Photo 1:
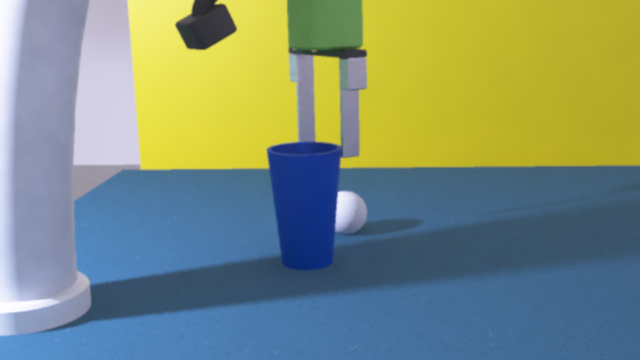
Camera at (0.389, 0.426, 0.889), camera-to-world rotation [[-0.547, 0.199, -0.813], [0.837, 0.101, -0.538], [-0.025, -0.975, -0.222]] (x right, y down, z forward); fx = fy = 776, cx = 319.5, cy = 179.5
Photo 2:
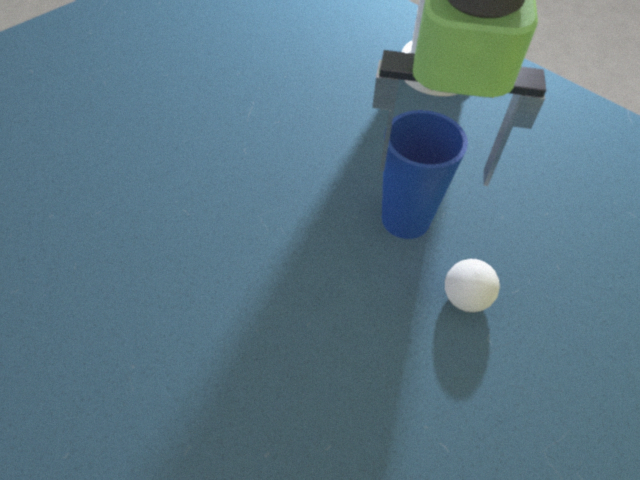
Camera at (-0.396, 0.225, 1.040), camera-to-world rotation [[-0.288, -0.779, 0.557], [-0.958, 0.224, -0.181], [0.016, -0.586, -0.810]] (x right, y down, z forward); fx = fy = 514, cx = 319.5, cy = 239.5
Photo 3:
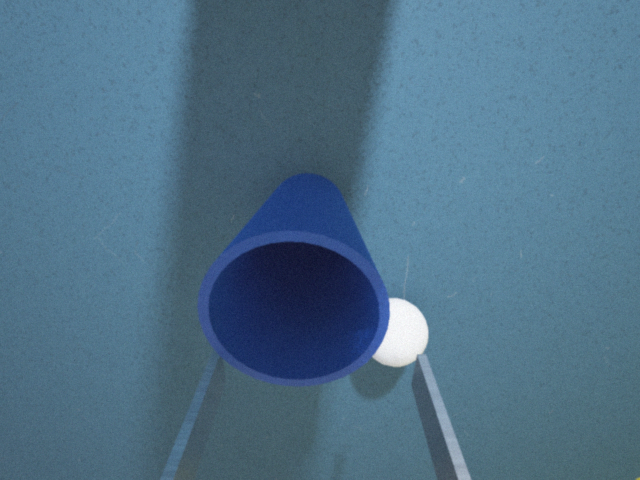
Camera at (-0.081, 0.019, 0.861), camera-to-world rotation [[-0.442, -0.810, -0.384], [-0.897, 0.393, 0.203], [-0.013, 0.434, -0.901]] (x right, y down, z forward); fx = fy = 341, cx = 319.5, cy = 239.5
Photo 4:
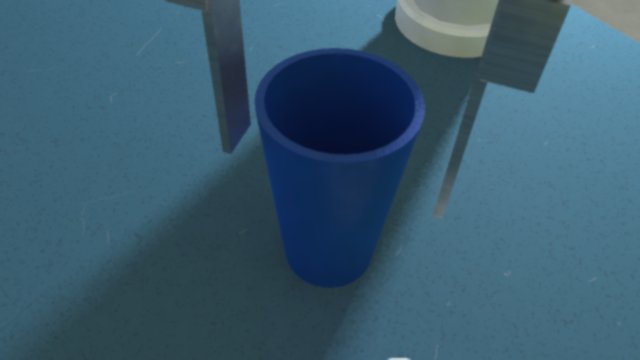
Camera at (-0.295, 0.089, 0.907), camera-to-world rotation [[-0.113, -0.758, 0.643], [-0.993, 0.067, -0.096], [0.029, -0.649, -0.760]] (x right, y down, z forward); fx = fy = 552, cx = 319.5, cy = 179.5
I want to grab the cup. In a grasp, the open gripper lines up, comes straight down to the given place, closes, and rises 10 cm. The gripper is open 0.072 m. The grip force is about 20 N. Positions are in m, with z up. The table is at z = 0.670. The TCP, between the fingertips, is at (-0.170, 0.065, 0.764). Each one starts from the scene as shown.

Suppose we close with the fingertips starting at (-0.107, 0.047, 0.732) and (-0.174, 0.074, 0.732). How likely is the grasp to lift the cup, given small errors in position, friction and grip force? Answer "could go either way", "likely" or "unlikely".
likely

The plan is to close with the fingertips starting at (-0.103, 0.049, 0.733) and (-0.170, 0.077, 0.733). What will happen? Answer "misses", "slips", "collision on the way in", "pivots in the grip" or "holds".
holds

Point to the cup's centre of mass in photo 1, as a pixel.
(305, 207)

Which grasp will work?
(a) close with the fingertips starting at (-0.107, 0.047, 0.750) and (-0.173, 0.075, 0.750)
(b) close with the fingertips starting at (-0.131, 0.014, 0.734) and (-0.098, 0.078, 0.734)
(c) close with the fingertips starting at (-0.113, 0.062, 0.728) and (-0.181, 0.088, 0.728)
(a)

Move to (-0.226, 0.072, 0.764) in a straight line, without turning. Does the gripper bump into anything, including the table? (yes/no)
no

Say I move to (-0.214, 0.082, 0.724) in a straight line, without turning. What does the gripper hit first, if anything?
Nothing
